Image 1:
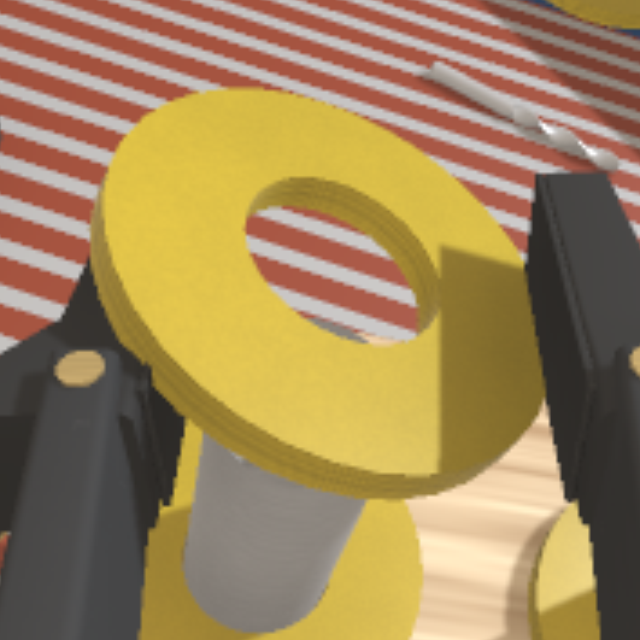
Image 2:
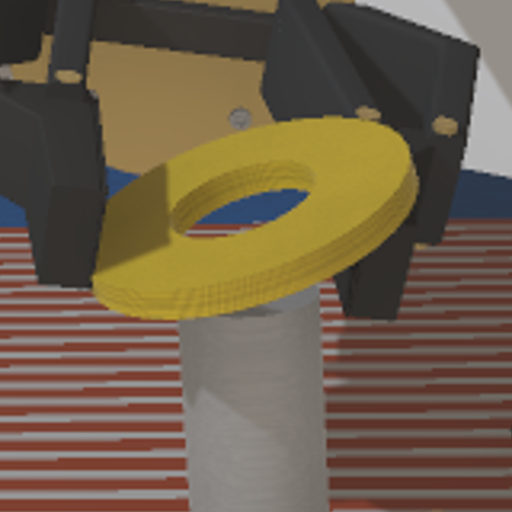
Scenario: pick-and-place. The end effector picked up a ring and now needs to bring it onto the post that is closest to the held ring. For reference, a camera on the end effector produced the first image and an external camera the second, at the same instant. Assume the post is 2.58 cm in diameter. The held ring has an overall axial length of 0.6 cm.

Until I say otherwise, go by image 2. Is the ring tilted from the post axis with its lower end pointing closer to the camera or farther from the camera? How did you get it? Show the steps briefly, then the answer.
If it were straight, the ring would be seen about 74° from end-on
It's seen about 65° from end-on
Its back end leans 74 - 65 = 9° closer to the camera, so its lower end points farther from the camera
Answer: farther
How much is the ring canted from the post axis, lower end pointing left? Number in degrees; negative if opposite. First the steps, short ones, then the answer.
Lower end at (251, 227)
10 mm back along its center line: (234, 176)
If it were straight, that would be at (248, 171)
The difference has a component of 14.6 px left
At about 5.82 px/mm, that's 14.6 / 5.82 = 2.5 mm
Its back end leans asin(2.5 / 10) = 14° that way, so its lower end points right
Answer: -14
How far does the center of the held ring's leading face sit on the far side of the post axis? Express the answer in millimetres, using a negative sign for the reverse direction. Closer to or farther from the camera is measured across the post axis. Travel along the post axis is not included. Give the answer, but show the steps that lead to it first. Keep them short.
Image 2: lower end at (251, 227), post at (248, 294)
Image 1: lower end at (326, 284), post at (307, 398)
Let g be the gap along the axis, d the offset away from image 2's camera, and s the offset to the right in image 2
s ≈ 1.3 mm
In image 2 it looks 11.6 mm out along the axis: 0.95 g + 0.31 d = 11.6
In image 1 it looks 14.2 mm out along the axis: 0.51 g - 0.86 d - 0.09 s = 14.2
Solving: g = 14.8 mm, d = -7.9 mm
Answer: -7.9
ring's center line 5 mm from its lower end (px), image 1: (343, 259)
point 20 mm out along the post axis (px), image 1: (334, 313)
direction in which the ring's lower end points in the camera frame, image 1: [-0.45, 0.64, 0.62]
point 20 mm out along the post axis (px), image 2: (242, 186)
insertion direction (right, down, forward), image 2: [0.04, 0.96, 0.28]
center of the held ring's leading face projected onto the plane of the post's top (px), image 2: (256, 307)
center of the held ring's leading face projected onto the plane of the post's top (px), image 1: (308, 347)
